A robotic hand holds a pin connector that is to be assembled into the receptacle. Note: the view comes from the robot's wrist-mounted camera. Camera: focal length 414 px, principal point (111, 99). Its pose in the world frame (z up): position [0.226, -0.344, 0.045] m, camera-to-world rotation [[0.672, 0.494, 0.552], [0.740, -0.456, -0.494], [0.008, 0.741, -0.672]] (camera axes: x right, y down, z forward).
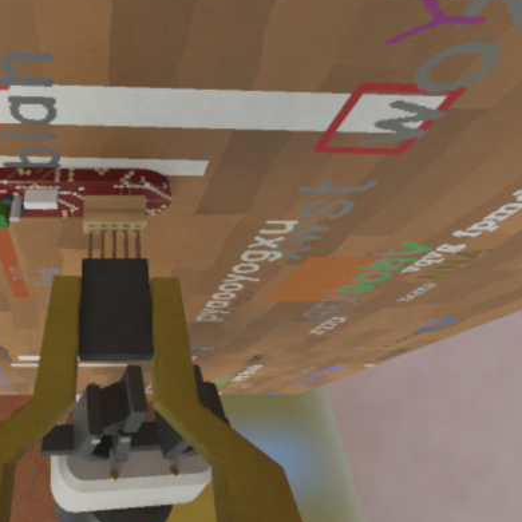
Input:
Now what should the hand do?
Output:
It's lined up and straight, so push it straight in.
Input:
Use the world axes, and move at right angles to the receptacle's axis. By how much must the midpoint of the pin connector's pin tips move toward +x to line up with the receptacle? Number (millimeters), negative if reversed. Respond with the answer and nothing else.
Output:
0.1
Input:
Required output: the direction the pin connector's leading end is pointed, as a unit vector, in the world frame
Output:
[0.00, 0.00, -1.00]
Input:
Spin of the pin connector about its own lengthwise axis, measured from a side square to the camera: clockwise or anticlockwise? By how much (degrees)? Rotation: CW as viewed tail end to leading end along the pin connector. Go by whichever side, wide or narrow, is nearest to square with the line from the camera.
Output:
1.9° clockwise
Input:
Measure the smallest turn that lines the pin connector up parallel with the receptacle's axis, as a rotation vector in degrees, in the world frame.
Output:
[0, 0, 0]
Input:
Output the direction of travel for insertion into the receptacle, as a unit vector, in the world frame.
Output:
[0.00, 0.00, -1.00]
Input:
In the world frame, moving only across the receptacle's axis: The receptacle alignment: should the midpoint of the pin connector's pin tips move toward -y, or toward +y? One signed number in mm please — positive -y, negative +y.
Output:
-0.2
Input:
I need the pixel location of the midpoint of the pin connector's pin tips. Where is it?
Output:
(114, 236)
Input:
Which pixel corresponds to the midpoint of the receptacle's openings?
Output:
(114, 229)
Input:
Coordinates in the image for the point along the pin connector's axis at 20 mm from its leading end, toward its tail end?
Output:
(115, 307)
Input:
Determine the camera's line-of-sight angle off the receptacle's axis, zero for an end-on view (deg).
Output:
65.2
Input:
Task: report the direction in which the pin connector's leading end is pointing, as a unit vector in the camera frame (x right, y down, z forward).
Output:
[-0.01, -0.74, 0.67]
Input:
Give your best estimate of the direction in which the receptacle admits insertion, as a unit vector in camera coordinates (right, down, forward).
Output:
[-0.01, -0.74, 0.67]
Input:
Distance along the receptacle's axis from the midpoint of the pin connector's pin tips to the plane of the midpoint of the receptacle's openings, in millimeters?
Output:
2.3 mm
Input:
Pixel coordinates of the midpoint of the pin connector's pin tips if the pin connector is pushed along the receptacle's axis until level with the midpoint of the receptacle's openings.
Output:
(114, 229)
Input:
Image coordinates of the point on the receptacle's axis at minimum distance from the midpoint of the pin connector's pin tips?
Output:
(114, 236)
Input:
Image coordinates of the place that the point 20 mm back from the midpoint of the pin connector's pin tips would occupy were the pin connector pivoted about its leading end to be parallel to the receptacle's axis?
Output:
(115, 307)
